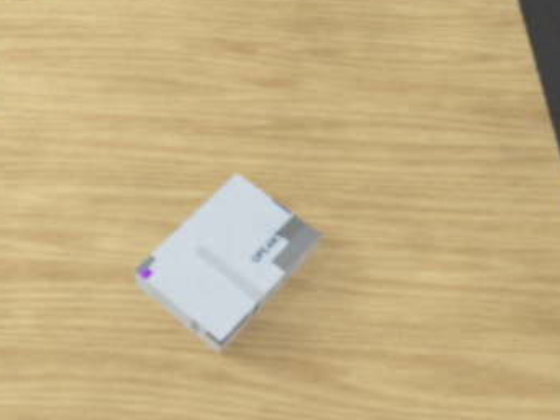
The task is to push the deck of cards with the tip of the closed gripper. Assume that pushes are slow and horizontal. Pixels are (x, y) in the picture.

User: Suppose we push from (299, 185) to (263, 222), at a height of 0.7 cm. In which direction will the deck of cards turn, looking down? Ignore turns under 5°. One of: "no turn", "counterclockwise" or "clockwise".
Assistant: no turn
